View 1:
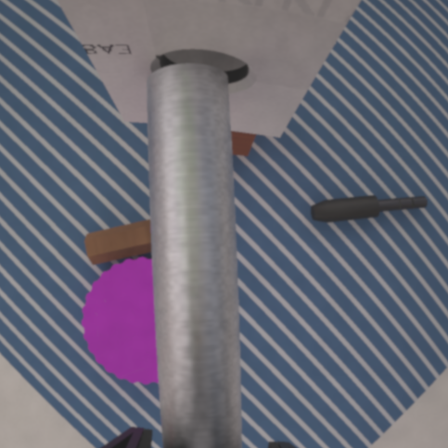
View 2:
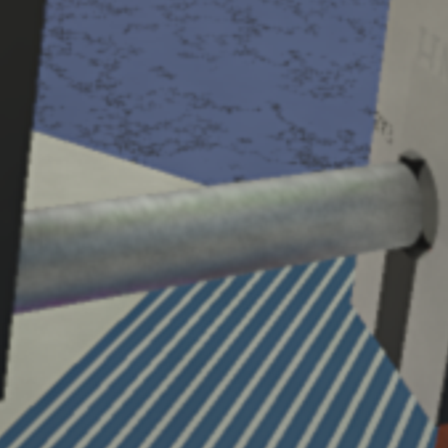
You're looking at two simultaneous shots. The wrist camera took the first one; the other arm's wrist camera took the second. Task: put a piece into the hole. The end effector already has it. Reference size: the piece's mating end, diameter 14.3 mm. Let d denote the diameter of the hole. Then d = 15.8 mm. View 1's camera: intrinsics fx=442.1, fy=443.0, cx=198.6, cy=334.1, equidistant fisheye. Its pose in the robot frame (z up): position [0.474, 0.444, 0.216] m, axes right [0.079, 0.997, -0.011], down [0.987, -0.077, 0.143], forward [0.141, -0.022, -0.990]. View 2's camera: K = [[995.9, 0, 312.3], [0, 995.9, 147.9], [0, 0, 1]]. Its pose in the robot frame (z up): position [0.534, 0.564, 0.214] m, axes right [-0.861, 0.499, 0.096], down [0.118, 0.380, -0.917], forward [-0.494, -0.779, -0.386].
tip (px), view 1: [187, 80]
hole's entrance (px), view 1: [203, 73]
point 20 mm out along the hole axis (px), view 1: [190, 180]
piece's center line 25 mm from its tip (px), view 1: [192, 217]
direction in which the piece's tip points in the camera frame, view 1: [-0.04, -0.99, -0.14]
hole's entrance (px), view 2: [413, 205]
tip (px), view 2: [399, 204]
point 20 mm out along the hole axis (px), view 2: [300, 212]
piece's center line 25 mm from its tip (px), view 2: [266, 224]
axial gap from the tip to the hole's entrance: 1.2 mm
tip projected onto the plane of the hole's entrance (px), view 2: [406, 203]
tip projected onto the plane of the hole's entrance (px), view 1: [188, 74]

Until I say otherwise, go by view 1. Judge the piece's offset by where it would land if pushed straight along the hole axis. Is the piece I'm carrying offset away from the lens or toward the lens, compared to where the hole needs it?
It's offset away from the lens.

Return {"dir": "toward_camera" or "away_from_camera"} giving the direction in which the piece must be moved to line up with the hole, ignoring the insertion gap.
{"dir": "toward_camera"}

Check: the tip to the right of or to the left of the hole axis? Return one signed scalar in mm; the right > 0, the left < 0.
-2.6

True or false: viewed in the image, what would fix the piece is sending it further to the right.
True

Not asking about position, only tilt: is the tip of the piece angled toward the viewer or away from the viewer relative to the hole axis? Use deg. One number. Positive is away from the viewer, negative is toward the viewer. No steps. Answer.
1

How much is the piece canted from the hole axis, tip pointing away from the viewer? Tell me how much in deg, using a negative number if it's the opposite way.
1
